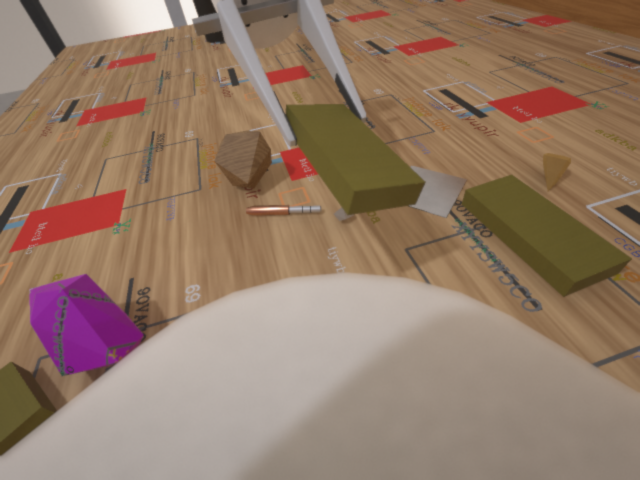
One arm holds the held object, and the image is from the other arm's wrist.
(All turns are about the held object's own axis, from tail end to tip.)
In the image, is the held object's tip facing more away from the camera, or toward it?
Toward

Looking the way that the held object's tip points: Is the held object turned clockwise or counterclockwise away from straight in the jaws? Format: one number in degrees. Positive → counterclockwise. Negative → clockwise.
16

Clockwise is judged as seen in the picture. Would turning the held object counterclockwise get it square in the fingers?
Yes

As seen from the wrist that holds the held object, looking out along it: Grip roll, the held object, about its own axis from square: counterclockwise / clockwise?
Counterclockwise
